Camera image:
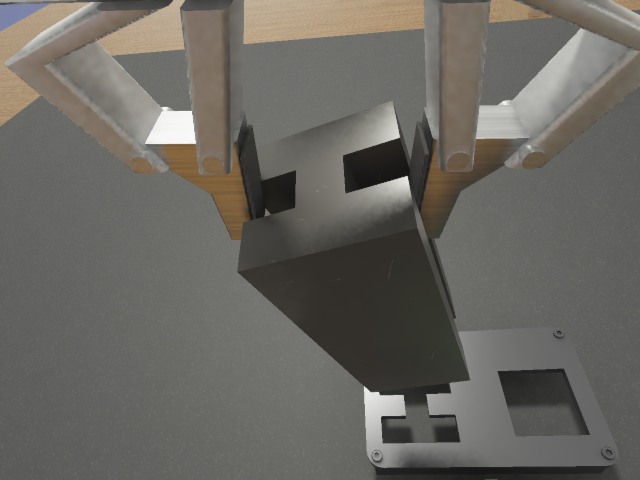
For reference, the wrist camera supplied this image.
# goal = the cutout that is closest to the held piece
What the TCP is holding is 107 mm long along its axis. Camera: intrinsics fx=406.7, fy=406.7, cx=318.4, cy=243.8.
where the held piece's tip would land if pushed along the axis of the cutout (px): [412, 406]
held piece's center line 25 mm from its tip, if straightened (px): [411, 307]

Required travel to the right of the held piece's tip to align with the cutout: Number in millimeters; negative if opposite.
2.3

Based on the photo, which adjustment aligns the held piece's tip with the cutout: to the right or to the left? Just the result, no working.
right
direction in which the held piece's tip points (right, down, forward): [0.38, 0.53, 0.76]

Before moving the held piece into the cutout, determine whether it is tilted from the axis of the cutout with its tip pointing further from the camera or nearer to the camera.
further

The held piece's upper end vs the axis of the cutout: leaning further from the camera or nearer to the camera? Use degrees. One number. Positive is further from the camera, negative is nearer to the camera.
-10

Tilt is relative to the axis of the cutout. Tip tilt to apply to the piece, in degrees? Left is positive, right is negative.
+11°

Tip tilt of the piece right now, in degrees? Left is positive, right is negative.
-11°
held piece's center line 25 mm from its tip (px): [398, 317]

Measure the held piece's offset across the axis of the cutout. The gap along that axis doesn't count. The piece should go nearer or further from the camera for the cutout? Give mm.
Further, 1.2 mm.

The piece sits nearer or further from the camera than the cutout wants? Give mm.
Nearer, 1.2 mm.

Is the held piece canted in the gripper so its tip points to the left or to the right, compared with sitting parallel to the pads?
right
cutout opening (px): [416, 404]
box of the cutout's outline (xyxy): [377, 369, 460, 443]
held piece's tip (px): [411, 339]
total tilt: 15°
